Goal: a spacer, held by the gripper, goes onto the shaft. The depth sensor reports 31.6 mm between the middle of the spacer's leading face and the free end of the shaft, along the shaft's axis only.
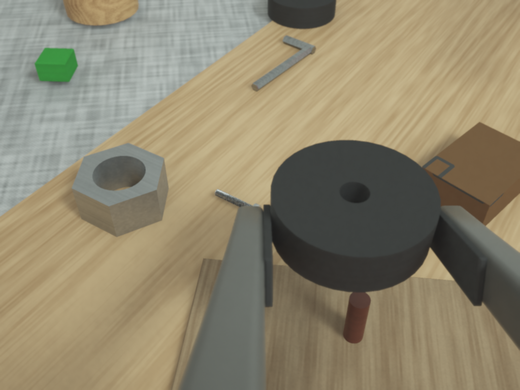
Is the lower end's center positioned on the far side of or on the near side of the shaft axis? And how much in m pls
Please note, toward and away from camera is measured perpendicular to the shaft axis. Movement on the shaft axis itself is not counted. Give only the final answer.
0.002 m to the near side
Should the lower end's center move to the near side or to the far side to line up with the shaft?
Far side
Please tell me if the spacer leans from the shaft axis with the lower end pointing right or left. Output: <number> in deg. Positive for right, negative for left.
0
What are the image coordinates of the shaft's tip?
(360, 299)
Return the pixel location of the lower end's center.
(349, 228)
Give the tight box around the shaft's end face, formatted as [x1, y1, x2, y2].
[349, 290, 370, 308]
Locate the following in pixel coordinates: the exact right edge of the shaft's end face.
(370, 301)
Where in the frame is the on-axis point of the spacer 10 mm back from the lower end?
(353, 201)
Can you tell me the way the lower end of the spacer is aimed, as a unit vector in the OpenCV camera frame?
[-0.01, 0.72, 0.69]
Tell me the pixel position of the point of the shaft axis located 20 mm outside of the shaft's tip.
(368, 256)
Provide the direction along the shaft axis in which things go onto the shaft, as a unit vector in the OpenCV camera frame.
[-0.01, 0.72, 0.69]
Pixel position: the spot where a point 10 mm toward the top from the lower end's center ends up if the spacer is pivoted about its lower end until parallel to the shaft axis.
(353, 201)
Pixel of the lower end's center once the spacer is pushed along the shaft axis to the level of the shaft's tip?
(338, 299)
